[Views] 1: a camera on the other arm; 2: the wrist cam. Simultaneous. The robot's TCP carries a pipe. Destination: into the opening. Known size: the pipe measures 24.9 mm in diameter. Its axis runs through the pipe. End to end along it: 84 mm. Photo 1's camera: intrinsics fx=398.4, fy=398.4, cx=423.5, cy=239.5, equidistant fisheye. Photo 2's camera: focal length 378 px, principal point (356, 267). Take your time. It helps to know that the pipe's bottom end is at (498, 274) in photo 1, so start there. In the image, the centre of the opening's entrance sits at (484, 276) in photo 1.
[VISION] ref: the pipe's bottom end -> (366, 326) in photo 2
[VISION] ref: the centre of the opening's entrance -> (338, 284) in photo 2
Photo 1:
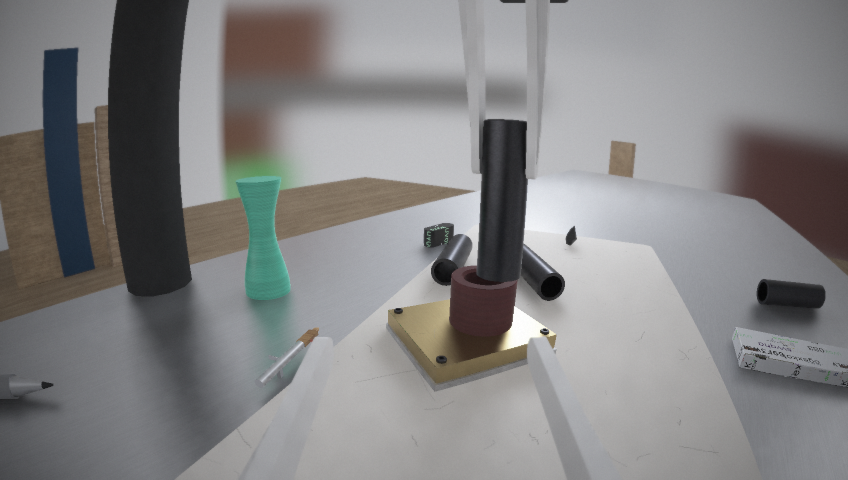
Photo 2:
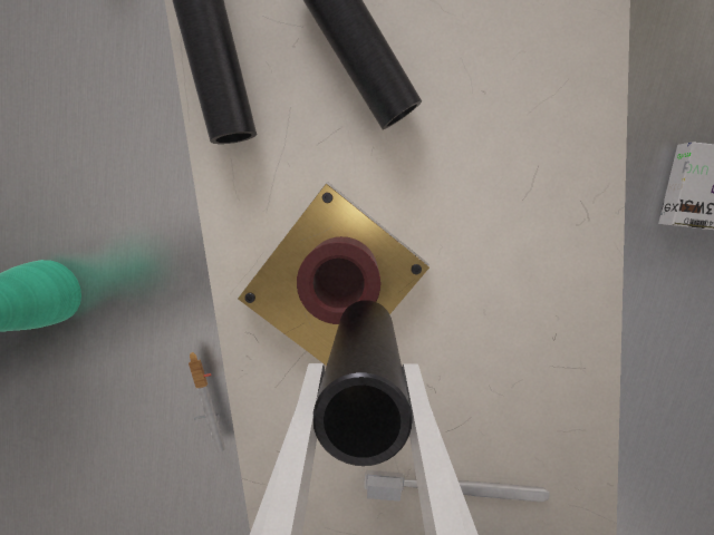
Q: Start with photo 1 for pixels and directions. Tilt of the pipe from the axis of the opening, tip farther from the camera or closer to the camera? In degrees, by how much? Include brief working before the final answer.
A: If it were straight, the pipe would be seen about 69° from end-on
It's seen about 72° from end-on
Its back end leans 72 - 69 = 3° farther from the camera, so its tip points closer to the camera
=> Closer, 3 degrees

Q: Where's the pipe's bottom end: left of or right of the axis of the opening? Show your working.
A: Tip at (498, 274), opening at (484, 276)
Gap along the axis ≈ 9.9 mm
Pushed straight in, it lands at (496, 290)
Its miss has a component of 13.4 px right
Scale that way ≈ 1.68 px/mm
Offset = 13.4 / 1.68 = 8.0 mm
=> Right

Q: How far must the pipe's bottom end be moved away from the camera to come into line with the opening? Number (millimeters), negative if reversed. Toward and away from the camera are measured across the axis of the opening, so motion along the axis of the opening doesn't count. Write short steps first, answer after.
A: Photo 1: tip at (498, 274), opening at (484, 276)
Photo 2: tip at (366, 326), opening at (338, 284)
Let g be the gap along the axis, d the offset away from photo 1's camera, and s the offset to the right in photo 1
s ≈ 8.0 mm
In photo 1 it looks 1.7 mm out along the axis: 0.93 g + 0.36 d - 0.01 s = 1.7
In photo 2 it looks 15.1 mm out along the axis: 0.22 g - 0.82 d - 0.52 s = 15.1
Solving: g = 10.0 mm, d = -20.8 mm
=> +20.8

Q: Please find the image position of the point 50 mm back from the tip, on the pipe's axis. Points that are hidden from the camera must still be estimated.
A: (504, 184)

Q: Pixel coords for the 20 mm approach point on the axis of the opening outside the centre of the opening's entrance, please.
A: (487, 245)

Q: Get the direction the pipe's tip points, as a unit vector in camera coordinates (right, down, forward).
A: [-0.02, 0.97, 0.24]

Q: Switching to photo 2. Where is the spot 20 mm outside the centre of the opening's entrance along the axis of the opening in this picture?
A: (335, 294)

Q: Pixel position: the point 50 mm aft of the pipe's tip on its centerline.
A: (364, 368)

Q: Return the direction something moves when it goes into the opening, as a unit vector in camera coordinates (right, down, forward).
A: [0.02, -0.17, 0.99]

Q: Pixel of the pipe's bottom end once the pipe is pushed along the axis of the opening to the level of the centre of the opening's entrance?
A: (365, 319)
